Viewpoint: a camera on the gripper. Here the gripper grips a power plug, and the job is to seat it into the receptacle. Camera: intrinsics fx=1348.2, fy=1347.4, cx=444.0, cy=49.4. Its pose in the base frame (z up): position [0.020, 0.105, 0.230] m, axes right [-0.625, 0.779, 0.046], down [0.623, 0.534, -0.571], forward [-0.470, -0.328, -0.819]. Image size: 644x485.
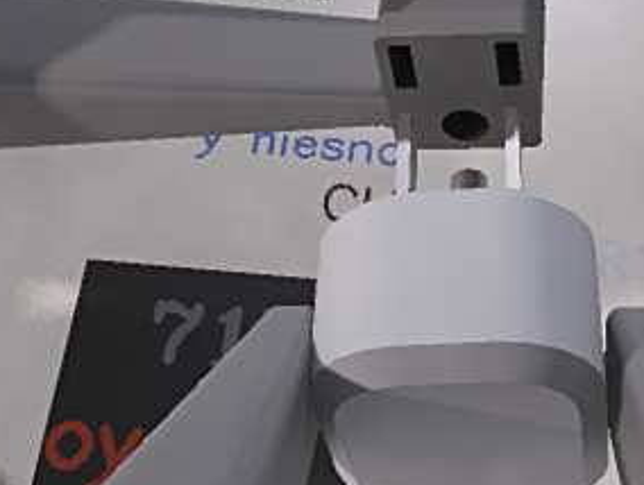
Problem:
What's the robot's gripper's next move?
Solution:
Tilt the power plug's rear end 3.8° to the left and 2.0° nearer to the camera, pivoting on its leading end. Move the power plug 1 mm to the left and 7 mm nearer to the camera. Then slide it straight in.
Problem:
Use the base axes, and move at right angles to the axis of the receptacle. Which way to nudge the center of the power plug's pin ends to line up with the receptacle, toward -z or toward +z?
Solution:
+z
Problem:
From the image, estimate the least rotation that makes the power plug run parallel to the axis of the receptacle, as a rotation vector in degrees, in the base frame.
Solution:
[2, -1, -4]
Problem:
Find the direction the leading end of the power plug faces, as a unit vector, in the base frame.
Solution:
[-0.78, -0.61, -0.11]
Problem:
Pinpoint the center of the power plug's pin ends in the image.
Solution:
[464, 149]
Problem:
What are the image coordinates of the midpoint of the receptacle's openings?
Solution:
[460, 94]
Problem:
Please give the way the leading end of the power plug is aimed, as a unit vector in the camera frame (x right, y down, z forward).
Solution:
[0.01, -0.75, 0.66]
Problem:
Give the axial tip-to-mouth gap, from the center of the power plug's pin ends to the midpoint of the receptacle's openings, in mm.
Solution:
3 mm
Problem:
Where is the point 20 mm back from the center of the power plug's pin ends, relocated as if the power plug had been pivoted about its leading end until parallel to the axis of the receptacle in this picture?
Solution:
[453, 285]
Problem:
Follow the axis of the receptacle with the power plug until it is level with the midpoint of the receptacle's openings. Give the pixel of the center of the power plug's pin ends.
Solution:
[466, 129]
